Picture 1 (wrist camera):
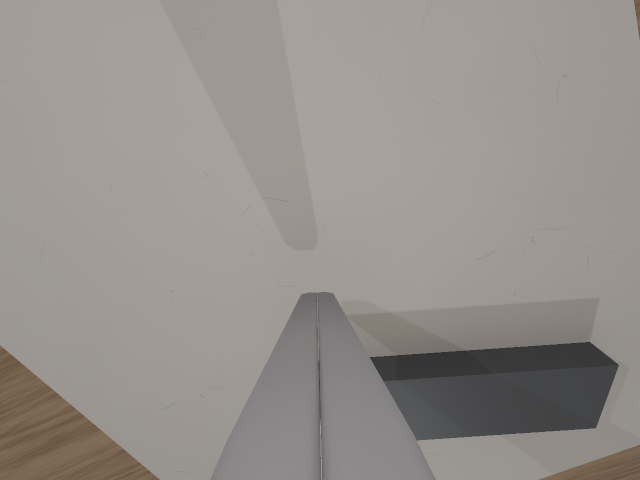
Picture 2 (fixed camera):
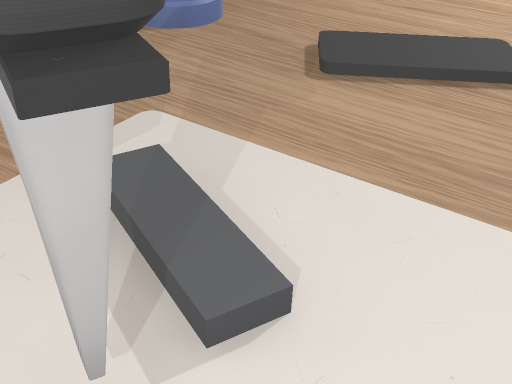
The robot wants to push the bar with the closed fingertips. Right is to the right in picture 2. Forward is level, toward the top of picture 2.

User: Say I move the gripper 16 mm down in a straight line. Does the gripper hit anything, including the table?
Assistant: Yes.
